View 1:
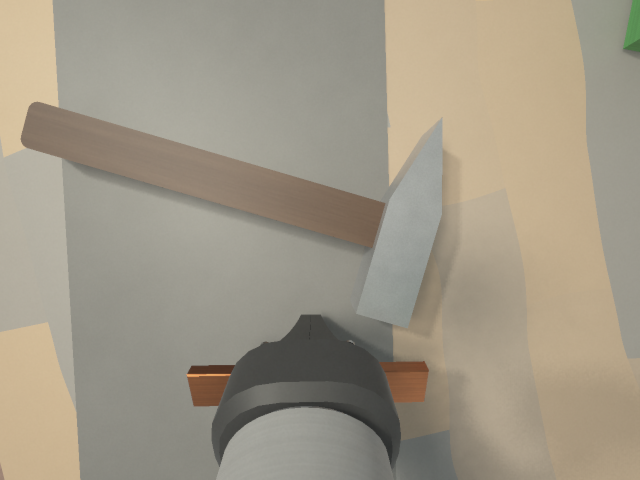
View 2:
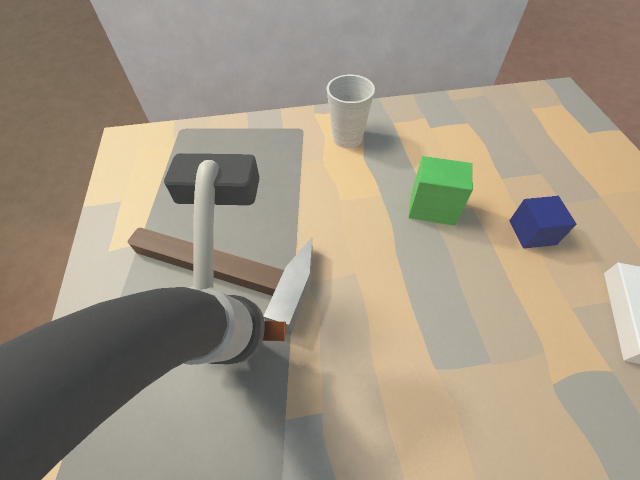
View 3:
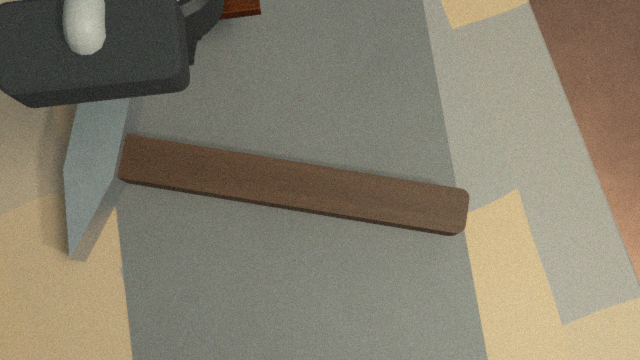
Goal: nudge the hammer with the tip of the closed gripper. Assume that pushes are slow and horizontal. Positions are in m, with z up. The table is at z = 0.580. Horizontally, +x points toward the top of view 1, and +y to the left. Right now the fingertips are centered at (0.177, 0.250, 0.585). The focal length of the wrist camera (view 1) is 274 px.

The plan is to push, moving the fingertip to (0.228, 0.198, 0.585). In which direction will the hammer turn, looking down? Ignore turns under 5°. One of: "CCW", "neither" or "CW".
CCW
